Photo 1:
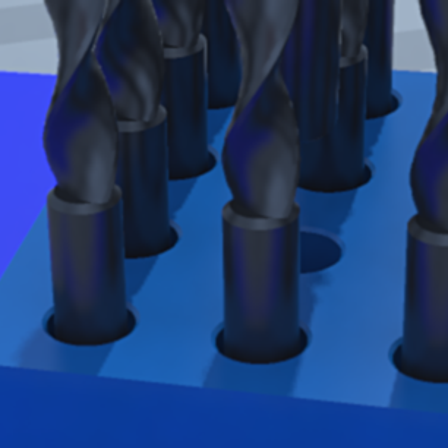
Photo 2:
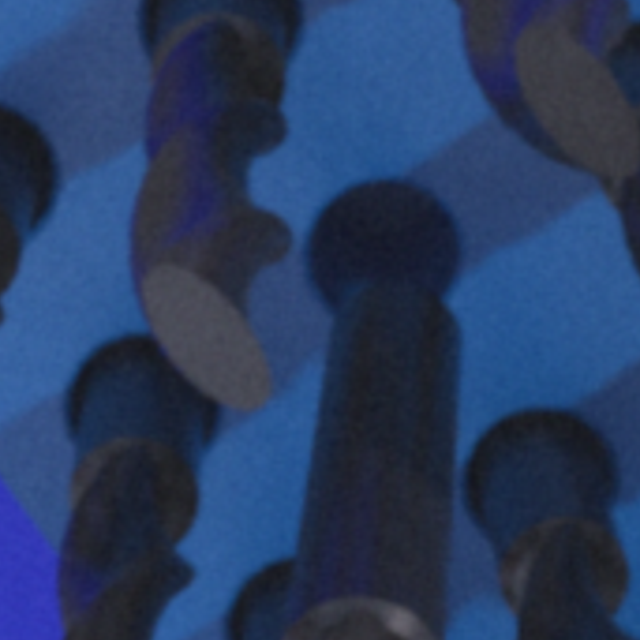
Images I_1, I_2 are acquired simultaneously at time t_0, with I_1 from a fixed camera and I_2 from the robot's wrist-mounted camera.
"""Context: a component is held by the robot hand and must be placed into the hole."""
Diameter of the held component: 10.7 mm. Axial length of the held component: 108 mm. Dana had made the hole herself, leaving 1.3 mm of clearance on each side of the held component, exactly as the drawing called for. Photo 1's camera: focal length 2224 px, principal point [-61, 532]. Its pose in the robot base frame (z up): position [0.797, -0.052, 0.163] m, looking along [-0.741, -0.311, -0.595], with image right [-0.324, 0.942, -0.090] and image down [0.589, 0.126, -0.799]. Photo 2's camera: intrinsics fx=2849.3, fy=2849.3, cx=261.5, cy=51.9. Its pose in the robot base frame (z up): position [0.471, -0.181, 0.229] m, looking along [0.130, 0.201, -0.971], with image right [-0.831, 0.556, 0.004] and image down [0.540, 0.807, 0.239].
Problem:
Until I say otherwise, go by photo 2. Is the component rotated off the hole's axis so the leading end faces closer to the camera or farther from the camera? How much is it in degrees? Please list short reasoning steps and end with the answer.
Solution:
Leading end at [396, 336]
30 mm back along its center line: [375, 530]
If it were straight, that would be at [418, 481]
The difference has a component of 44.8 px farther from the camera
At about 13.31 px/mm, that's 44.8 / 13.31 = 3.4 mm
Its back end leans asin(3.4 / 30) = 7° that way, so its leading end points closer to the camera
So: 7° closer
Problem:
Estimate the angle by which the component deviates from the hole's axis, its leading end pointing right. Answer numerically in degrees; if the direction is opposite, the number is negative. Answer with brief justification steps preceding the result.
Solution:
Leading end at [396, 336]
30 mm back along its center line: [375, 530]
If it were straight, that would be at [418, 481]
The difference has a component of 49.2 px left
At about 14.27 px/mm, that's 49.2 / 14.27 = 3.4 mm
Its back end leans asin(3.4 / 30) = 7° that way, so its leading end points right
So: +7
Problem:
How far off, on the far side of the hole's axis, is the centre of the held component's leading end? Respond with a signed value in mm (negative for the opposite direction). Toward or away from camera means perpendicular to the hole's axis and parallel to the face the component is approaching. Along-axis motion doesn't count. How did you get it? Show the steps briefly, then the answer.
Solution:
Photo 2: leading end at [396, 336], hole at [384, 255]
Photo 1: leading end at [299, 125], hole at [297, 249]
Let g be the gap along the axis, d the offset away from photo 2's camera, and s the offset to the right in photo 2
s ≈ 0.1 mm
In photo 2 it looks 6.6 mm out along the axis: 0.31 g + 0.95 d = 6.6
In photo 1 it looks 18.0 mm out along the axis: 0.87 g - 0.3 d + 0.4 s = 18.0
Solving: g = 20.7 mm, d = 0.2 mm
So: +0.2
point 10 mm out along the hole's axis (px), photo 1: [298, 191]
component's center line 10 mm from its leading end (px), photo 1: [301, 67]
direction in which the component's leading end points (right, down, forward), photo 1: [0.09, 0.69, 0.72]
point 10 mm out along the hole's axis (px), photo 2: [389, 292]
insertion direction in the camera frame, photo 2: [0.00, -0.24, 0.97]
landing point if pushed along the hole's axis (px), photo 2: [384, 256]
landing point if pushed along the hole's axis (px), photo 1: [298, 249]
